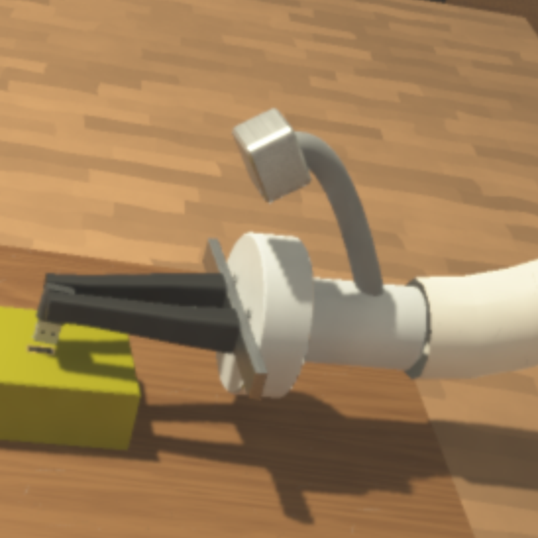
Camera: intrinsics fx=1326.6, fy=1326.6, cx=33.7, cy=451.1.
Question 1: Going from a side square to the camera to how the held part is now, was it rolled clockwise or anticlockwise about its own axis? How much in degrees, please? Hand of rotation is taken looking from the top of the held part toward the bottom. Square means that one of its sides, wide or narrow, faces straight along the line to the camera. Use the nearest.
Hard to tell from this view: somewhere between 2° clockwise and 34° anticlockwise. I'd look again from closer, or from another side.
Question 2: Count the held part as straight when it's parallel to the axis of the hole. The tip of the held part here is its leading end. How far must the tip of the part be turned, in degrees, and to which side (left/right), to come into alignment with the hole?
6 degrees, right
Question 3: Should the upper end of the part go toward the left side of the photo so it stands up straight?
Yes
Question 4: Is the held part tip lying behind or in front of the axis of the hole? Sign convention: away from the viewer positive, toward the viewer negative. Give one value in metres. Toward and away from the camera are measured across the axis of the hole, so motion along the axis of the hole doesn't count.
0.0001
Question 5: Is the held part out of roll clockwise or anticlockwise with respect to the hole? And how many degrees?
Hard to tell from this view: probably between 27° clockwise and 9° anticlockwise. I'd look again from closer, or from another side.
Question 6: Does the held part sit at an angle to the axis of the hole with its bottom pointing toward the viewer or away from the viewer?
Toward
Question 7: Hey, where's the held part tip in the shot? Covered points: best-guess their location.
(44, 341)
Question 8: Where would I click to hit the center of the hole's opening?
(40, 349)
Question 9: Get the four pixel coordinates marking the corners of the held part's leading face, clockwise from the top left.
(32, 336), (55, 341), (56, 345), (33, 340)
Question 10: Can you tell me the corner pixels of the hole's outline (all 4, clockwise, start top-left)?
(28, 345), (52, 348), (52, 353), (28, 351)
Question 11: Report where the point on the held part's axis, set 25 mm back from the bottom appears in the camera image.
(57, 296)
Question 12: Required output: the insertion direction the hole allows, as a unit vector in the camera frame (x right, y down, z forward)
[-0.15, 0.78, 0.61]
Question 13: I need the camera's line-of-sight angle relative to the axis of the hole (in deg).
57°
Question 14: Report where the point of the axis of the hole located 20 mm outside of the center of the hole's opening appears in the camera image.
(46, 316)
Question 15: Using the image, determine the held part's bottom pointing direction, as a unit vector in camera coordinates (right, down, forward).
[-0.26, 0.84, 0.48]
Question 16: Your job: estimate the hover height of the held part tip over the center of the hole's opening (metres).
0.0053 m
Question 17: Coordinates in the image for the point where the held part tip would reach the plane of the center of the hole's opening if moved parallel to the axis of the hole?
(42, 349)
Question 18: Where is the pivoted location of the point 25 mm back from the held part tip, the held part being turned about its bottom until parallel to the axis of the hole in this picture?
(52, 298)
